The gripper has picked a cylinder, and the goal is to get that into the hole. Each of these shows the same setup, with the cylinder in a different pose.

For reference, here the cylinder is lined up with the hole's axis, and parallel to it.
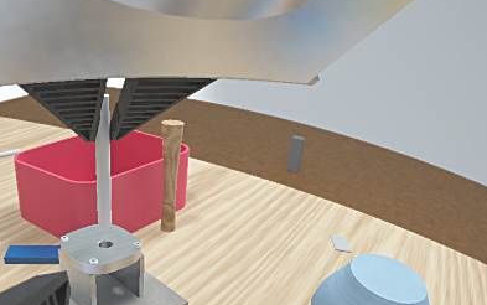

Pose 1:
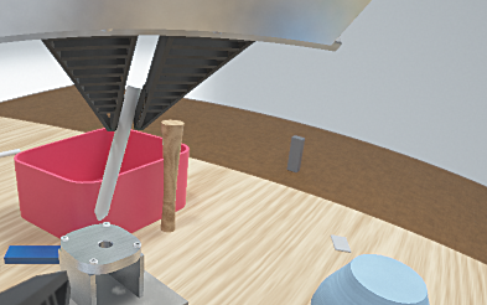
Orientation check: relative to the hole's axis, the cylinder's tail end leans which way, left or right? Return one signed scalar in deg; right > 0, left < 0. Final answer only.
14.7
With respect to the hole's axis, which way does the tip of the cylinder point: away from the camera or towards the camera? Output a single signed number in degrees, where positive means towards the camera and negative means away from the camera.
0.9
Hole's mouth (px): (105, 243)
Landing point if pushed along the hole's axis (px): (100, 244)

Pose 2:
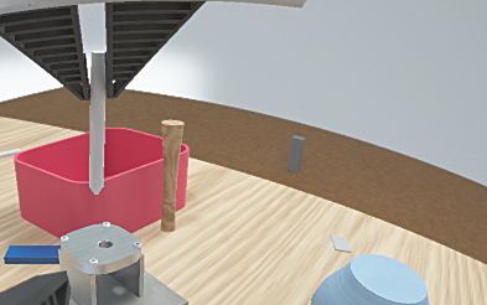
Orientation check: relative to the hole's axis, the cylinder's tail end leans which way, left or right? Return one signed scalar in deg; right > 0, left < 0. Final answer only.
2.7
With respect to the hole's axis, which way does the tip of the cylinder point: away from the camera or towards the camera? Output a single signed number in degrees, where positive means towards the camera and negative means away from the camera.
-1.7
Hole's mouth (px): (105, 243)
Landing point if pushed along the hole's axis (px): (97, 244)

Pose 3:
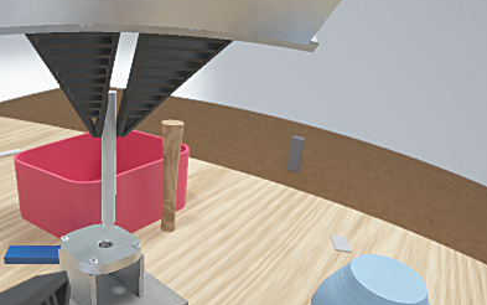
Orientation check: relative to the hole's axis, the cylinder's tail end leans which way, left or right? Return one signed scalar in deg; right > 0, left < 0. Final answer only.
1.4
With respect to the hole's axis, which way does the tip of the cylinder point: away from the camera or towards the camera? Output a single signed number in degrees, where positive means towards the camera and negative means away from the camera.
3.0
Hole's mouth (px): (105, 243)
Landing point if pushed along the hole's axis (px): (108, 243)

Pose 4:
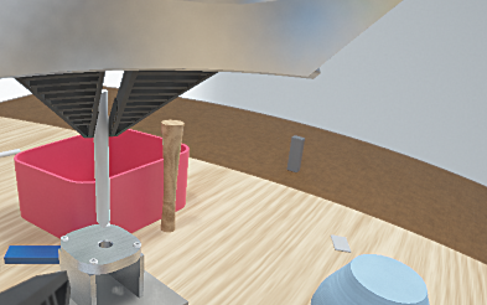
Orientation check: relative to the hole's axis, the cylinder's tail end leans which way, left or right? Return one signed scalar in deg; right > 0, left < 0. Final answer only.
0.0
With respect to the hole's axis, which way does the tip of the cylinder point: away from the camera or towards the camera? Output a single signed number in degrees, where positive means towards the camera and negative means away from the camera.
0.0
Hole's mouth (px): (105, 243)
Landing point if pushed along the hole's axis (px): (104, 245)
